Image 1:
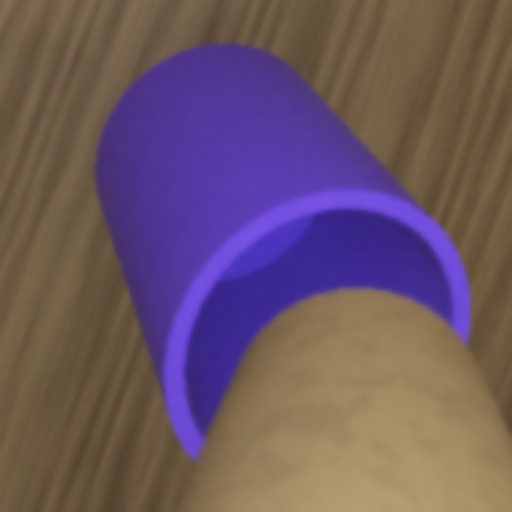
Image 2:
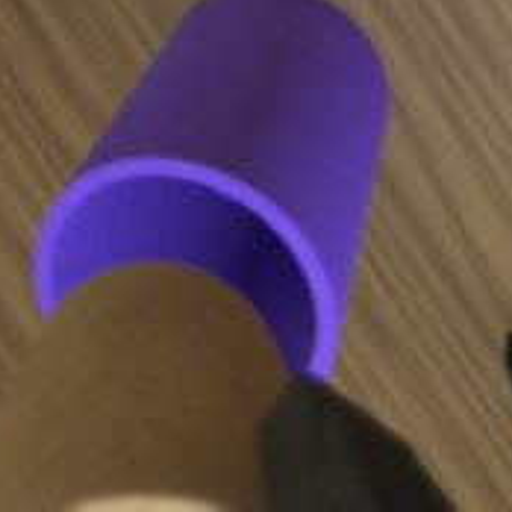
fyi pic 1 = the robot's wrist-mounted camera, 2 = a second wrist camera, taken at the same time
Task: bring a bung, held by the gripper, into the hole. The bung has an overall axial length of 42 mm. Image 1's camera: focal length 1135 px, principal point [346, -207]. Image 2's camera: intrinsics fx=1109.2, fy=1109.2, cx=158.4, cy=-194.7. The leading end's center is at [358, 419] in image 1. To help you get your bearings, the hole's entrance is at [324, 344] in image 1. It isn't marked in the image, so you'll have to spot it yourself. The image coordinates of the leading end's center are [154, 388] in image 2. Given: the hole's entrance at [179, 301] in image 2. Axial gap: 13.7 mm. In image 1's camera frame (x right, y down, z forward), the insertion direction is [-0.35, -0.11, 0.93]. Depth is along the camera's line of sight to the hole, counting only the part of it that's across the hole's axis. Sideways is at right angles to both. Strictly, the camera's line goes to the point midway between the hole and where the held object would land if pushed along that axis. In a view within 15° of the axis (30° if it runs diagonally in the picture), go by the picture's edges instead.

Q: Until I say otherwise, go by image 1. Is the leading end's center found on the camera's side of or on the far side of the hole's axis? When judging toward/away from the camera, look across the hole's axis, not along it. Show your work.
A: Image 1: leading end at [358, 419], hole at [324, 344]
Image 2: leading end at [154, 388], hole at [179, 301]
Let g be the gap along the axis, d the offset away from image 1's camera, and s the offset to the right in image 1
s ≈ -0.8 mm
In image 1 it looks 7.2 mm out along the axis: 0.61 g + 0.8 d = 7.2
In image 2 it looks 1.2 mm across the axis (right is positive): -0.97 d + 0.23 s = 1.2
Solving: g = 13.7 mm, d = -1.4 mm
=> camera's side

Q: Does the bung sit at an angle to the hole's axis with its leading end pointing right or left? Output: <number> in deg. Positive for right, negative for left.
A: 15

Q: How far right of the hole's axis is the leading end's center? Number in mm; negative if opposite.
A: -0.8

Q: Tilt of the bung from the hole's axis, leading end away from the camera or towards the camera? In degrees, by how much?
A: away, 15°
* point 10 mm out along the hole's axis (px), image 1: [358, 401]
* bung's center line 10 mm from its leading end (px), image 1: [358, 483]
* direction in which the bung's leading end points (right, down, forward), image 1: [0.01, -0.01, 1.00]
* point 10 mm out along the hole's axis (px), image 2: [151, 364]
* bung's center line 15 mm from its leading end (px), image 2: [151, 483]
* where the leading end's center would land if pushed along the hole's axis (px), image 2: [192, 298]
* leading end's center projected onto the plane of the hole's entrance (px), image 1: [312, 339]

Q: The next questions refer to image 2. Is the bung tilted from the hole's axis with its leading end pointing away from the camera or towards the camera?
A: away

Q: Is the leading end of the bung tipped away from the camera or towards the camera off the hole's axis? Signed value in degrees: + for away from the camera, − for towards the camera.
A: 19

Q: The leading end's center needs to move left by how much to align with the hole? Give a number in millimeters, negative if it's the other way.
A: 1.2

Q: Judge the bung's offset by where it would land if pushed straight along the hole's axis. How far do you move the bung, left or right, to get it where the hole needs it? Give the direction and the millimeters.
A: 1.2 mm left
